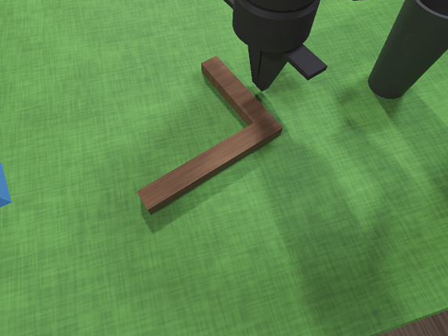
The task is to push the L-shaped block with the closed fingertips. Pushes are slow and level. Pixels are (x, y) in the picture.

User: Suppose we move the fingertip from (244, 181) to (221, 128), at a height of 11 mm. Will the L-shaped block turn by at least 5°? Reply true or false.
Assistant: false
